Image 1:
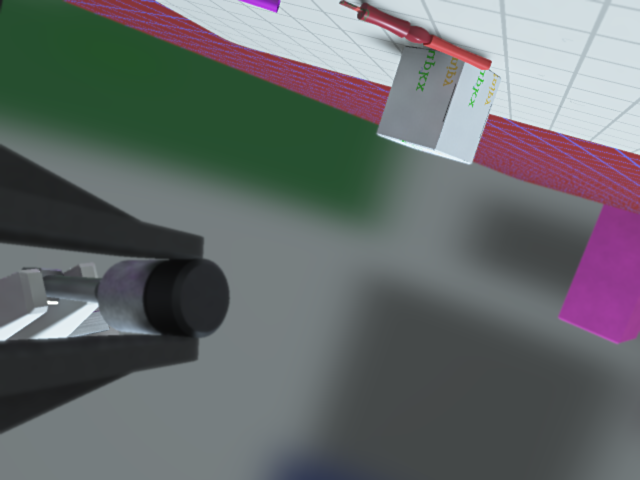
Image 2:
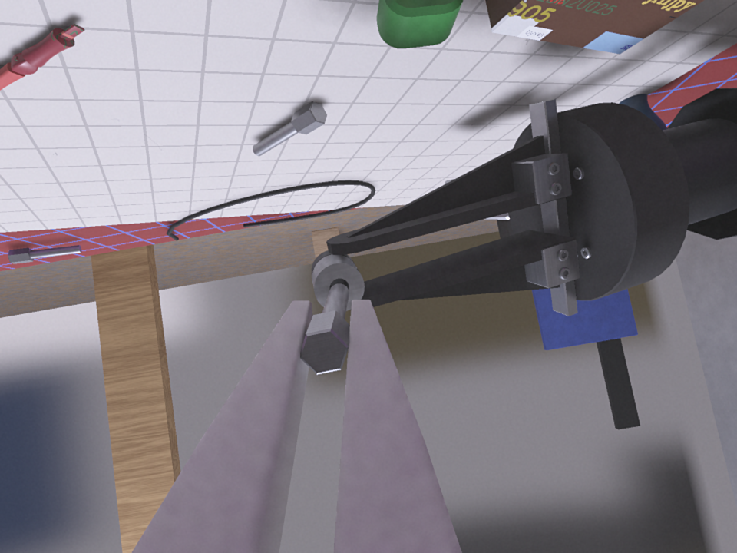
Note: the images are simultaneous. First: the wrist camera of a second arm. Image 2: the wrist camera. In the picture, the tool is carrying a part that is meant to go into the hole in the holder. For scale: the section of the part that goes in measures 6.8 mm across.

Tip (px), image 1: [107, 291]
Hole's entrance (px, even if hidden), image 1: [128, 295]
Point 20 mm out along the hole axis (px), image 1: [81, 294]
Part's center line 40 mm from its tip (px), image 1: [46, 285]
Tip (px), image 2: [339, 293]
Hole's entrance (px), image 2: [339, 287]
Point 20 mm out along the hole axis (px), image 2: [345, 303]
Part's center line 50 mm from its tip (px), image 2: [324, 348]
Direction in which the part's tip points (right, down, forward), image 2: [0.02, -0.24, 0.97]
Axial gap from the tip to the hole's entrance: 10.0 mm
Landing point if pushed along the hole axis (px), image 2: [336, 285]
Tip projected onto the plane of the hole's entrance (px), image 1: [131, 291]

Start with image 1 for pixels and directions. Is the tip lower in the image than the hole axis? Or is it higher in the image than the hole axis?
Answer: Higher

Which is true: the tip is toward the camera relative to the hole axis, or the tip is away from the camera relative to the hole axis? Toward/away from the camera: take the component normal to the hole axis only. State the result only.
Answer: Away

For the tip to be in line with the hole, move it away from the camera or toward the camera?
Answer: Toward

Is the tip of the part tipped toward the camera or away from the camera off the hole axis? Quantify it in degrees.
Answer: Toward, 9 degrees

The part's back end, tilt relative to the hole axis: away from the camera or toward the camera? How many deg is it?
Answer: Away, 9 degrees

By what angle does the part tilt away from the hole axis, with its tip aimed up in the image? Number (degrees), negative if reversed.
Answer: -2

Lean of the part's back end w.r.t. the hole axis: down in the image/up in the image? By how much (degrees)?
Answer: Up, 2 degrees
